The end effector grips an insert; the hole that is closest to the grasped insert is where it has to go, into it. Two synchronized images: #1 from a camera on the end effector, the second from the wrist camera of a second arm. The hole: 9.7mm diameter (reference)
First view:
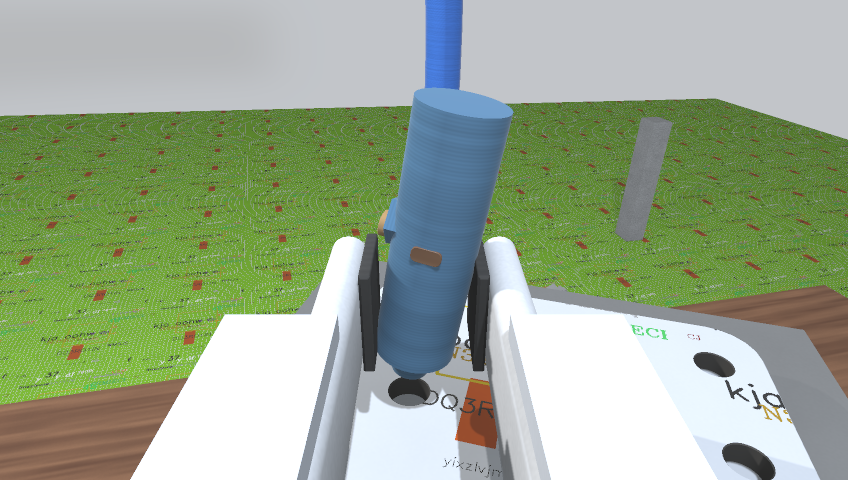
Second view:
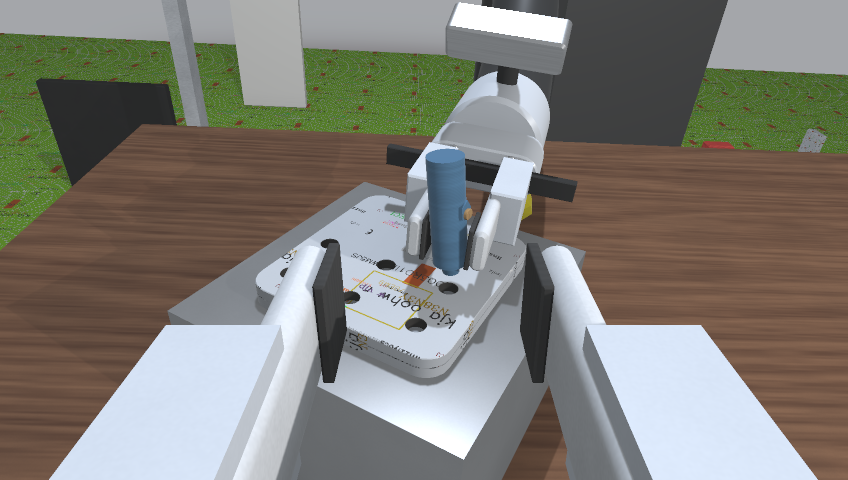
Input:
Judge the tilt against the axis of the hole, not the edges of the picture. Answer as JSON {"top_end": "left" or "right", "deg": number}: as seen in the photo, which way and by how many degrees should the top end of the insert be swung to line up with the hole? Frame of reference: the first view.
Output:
{"top_end": "left", "deg": 7}
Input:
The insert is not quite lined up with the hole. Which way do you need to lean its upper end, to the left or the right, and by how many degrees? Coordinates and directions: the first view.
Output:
To the left, 7°
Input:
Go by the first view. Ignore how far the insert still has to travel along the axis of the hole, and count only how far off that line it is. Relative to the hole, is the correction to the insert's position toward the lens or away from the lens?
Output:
Away from the lens
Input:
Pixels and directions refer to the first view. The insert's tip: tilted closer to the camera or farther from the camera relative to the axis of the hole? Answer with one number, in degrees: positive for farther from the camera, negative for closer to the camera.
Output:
1
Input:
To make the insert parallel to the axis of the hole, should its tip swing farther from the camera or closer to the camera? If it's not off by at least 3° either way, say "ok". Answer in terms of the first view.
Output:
ok
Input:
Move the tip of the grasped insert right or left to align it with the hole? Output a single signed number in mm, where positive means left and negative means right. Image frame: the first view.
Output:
-0.1
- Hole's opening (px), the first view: (409, 390)
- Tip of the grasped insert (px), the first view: (409, 366)
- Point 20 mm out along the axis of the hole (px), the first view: (412, 322)
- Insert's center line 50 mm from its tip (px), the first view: (451, 163)
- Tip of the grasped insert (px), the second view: (450, 271)
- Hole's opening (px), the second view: (448, 288)
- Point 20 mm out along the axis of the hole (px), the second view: (451, 255)
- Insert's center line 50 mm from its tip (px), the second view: (446, 179)
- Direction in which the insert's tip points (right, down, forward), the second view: [0.06, 0.86, 0.51]
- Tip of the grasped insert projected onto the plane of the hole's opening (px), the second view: (449, 285)
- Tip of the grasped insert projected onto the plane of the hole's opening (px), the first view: (408, 396)
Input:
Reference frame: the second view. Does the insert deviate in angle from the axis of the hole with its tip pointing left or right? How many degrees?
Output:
Right, 7°
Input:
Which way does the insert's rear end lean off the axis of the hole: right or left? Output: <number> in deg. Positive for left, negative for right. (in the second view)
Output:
7
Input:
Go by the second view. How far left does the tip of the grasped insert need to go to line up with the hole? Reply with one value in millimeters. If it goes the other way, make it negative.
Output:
0.5
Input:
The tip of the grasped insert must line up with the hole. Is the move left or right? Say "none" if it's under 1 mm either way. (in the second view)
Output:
none
